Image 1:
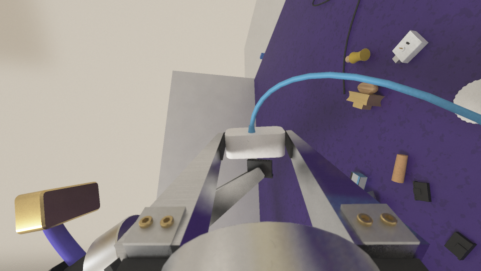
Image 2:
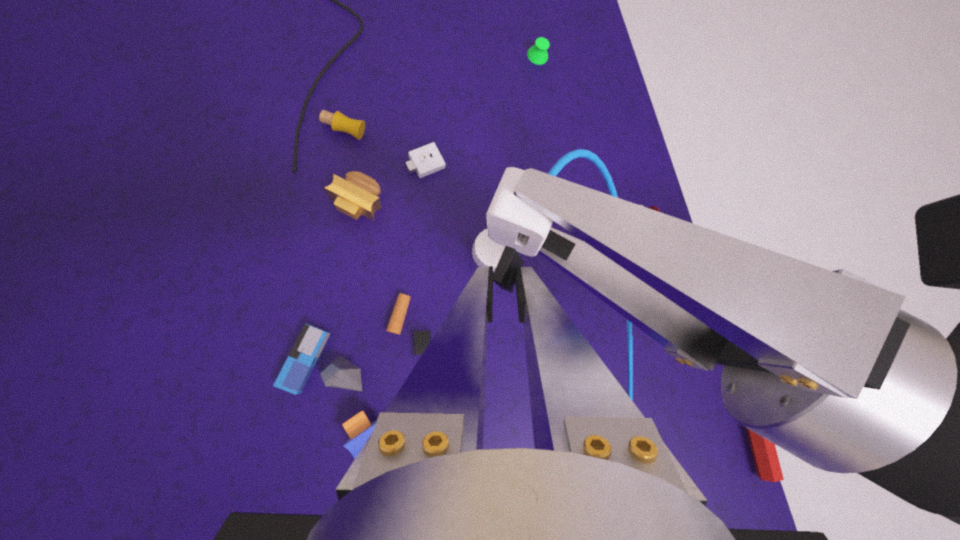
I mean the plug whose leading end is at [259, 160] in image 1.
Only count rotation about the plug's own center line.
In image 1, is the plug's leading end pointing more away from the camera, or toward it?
Toward
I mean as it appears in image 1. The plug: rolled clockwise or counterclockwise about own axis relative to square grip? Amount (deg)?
Clockwise, 14°
